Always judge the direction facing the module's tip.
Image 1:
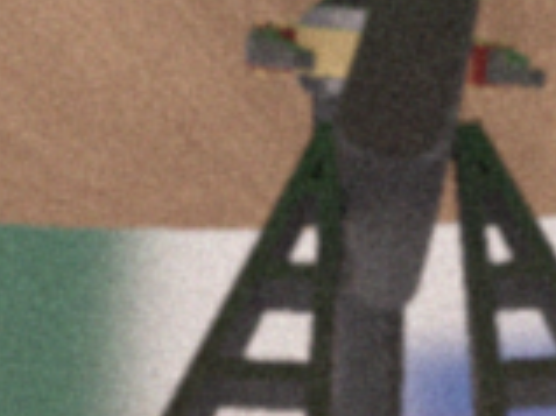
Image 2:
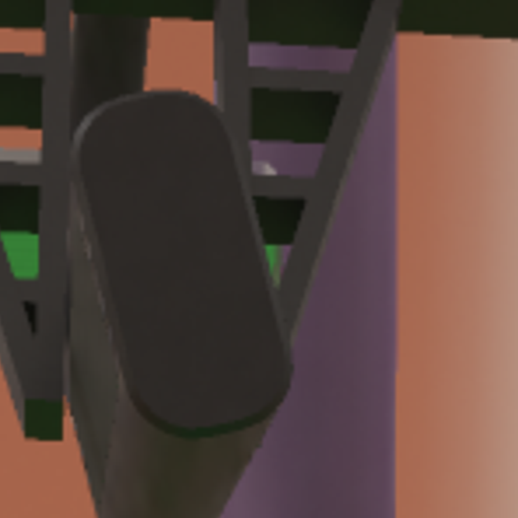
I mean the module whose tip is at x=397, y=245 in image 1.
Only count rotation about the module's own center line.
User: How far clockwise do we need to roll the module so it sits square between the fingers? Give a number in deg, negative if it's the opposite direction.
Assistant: +15
